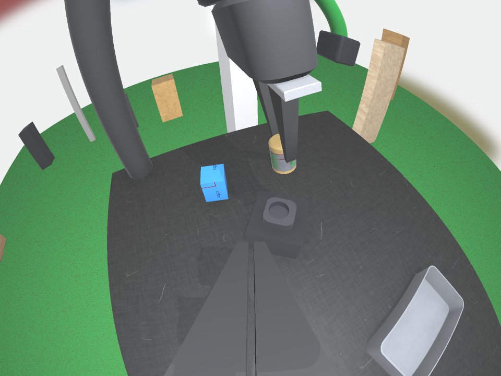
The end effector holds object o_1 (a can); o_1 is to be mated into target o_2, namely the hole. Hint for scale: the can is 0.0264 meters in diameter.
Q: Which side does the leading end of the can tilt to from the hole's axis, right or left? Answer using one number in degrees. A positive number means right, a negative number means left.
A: 8
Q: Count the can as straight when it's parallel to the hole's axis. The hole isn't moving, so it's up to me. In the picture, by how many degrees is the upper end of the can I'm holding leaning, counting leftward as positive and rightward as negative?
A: 8°
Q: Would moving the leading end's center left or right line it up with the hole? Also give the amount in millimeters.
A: 0.3 mm right
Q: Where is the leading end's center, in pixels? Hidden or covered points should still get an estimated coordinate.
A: (284, 166)
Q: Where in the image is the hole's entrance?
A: (278, 210)
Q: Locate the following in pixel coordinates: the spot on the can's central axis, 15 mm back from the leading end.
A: (283, 156)
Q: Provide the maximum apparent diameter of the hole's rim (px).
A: 21
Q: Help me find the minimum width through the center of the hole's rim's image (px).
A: 17
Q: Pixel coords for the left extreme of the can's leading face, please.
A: (274, 166)
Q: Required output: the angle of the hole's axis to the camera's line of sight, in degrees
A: 34
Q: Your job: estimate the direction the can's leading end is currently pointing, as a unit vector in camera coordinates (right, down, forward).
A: [0.18, 0.63, 0.76]
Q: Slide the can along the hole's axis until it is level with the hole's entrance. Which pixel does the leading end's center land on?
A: (278, 209)
